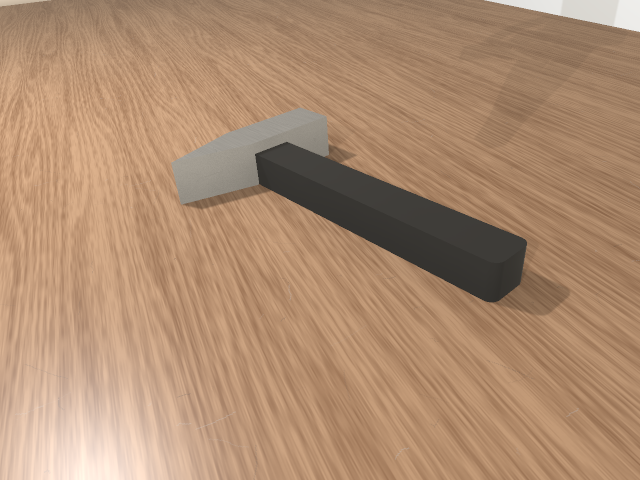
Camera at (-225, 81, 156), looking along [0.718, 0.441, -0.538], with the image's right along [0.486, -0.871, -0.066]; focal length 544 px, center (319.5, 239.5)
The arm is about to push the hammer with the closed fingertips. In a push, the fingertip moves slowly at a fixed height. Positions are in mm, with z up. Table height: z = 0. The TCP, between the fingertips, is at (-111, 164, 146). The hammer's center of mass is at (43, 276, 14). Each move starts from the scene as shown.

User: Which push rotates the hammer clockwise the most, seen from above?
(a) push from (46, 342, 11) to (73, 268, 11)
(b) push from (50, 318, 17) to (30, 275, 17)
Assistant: (a)

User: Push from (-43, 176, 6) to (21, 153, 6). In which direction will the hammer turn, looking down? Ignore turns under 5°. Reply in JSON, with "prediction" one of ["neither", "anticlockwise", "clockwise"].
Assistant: {"prediction": "anticlockwise"}

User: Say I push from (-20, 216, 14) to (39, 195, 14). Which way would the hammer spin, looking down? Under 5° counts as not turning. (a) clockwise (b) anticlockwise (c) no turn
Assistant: b

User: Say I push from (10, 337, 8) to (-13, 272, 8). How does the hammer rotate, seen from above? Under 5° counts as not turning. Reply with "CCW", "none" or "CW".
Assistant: CCW

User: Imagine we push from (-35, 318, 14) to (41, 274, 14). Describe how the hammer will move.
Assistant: It slides along with almost no turn.

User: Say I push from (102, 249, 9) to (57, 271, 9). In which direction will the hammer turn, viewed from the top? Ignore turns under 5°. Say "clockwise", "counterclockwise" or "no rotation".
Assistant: no rotation

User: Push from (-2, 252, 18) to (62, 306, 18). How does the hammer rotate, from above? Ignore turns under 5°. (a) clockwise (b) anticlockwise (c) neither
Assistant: a

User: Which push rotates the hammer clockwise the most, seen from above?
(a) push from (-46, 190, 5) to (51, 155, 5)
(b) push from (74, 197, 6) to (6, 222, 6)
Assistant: (b)

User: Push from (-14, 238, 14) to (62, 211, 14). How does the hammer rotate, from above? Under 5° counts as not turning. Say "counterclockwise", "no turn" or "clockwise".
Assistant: counterclockwise
